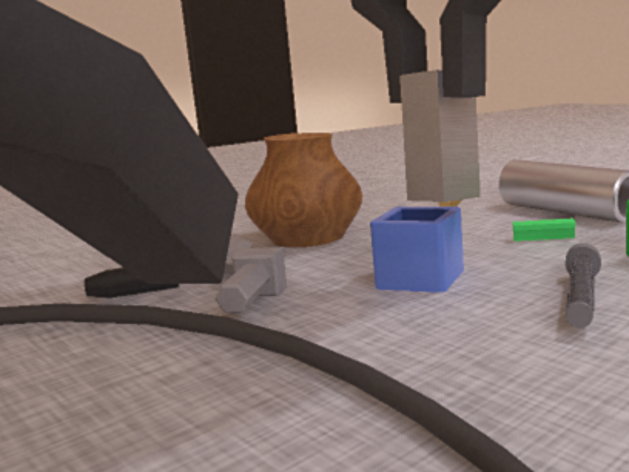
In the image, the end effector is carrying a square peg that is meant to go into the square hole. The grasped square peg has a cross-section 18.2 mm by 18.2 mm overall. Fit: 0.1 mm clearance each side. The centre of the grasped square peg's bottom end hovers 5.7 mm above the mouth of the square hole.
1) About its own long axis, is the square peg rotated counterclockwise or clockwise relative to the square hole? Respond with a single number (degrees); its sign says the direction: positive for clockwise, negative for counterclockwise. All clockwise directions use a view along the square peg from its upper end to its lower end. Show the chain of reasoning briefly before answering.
Across its lower end, its midline runs from [425, 201] to [461, 196]
Matched to the square hole, that would run from [435, 201] to [451, 196]
So it's rolled about 27° clockwise
Answer: 27
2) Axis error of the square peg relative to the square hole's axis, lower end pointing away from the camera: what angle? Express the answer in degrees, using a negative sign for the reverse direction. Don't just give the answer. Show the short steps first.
If it were straight, the square peg would be seen about 79° from end-on
It's seen about 85° from end-on
Its upper end leans 85 - 79 = 6° farther from the camera, so its lower end points closer to the camera
Answer: -6
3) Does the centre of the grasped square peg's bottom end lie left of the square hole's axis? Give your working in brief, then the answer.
Lower end at [443, 198], square hole at [416, 214]
Gap along the axis ≈ 5.7 mm
Pushed straight in, it lands at [444, 214]
Its miss has a component of 27.7 px right
Scale that way ≈ 2.83 px/mm
Offset = 27.7 / 2.83 = 9.8 mm
Answer: no
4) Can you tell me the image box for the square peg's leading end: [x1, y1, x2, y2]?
[407, 196, 480, 202]
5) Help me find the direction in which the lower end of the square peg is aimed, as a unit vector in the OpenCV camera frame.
[0.05, 0.99, 0.10]
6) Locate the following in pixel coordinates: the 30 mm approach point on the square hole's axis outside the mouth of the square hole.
[411, 129]
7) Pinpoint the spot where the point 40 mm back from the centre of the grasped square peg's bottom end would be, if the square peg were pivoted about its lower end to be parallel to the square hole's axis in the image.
[437, 82]
